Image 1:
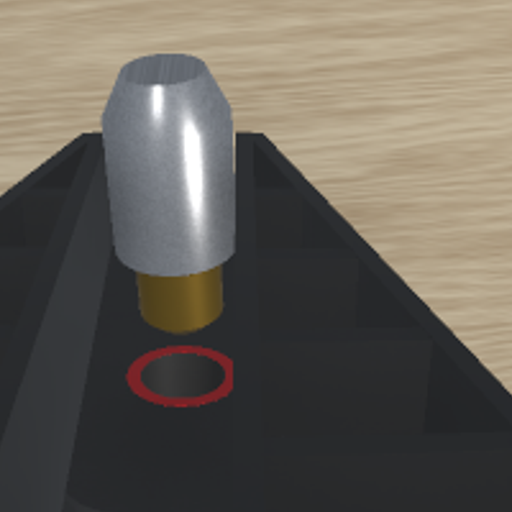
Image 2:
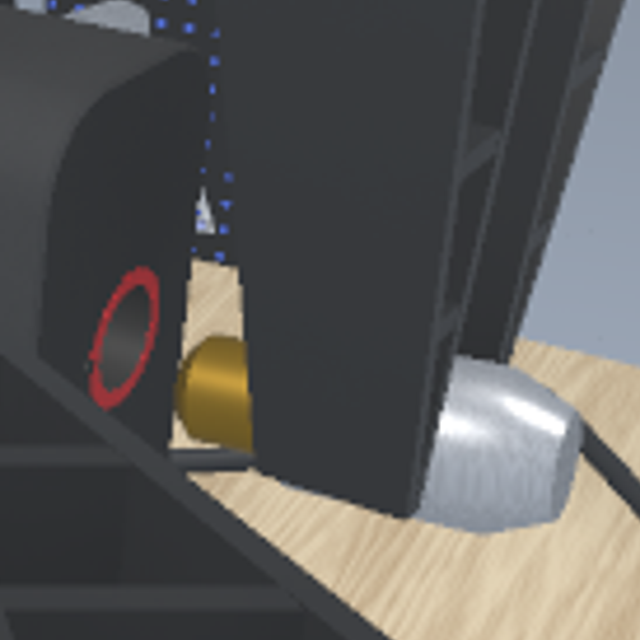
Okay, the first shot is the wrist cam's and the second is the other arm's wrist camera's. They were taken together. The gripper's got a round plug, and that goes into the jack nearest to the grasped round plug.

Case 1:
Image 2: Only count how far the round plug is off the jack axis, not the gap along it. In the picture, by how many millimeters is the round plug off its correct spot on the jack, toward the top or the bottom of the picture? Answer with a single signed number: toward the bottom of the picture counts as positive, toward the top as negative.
+3.0 mm

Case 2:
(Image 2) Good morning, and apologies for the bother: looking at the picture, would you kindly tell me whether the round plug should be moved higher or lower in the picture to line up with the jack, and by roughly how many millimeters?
Higher, by 3.0 mm

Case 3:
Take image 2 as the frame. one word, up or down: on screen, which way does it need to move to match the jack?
up

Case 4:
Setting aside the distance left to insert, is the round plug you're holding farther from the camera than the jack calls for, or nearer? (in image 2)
Farther

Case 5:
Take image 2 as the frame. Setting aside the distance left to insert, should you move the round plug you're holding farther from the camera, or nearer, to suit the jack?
Nearer

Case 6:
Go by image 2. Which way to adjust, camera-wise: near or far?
Near.

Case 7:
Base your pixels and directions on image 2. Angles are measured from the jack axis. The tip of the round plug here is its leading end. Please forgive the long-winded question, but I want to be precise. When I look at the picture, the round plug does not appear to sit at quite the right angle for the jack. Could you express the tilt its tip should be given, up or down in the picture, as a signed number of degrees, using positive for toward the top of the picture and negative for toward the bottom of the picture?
+5°

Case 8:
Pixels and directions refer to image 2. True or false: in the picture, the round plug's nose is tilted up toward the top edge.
False
